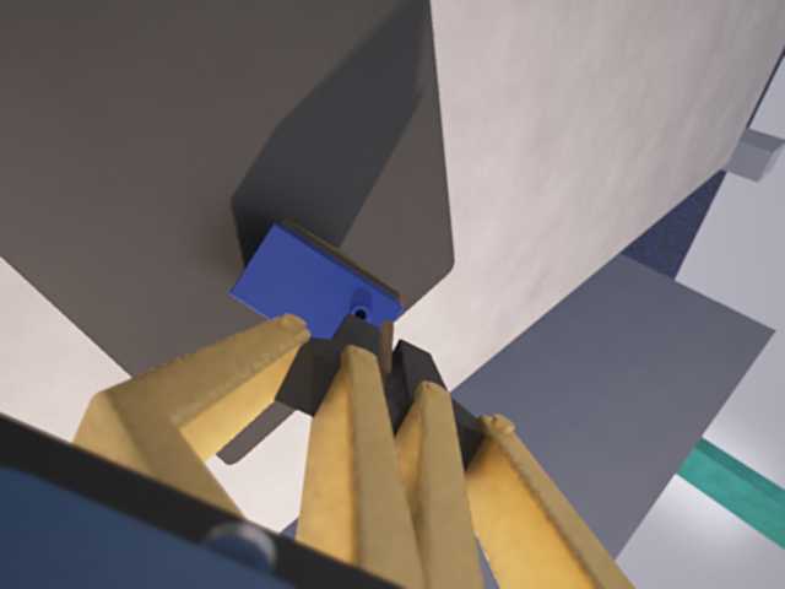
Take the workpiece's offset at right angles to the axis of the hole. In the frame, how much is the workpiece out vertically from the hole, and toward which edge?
1.5 mm, toward the top edge

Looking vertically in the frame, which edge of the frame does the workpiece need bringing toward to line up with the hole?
The bottom edge

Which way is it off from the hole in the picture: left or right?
Right

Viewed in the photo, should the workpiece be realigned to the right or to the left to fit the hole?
Left

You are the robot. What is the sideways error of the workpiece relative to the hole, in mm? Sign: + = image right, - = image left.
+9.9 mm

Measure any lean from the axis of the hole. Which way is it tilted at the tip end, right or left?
right
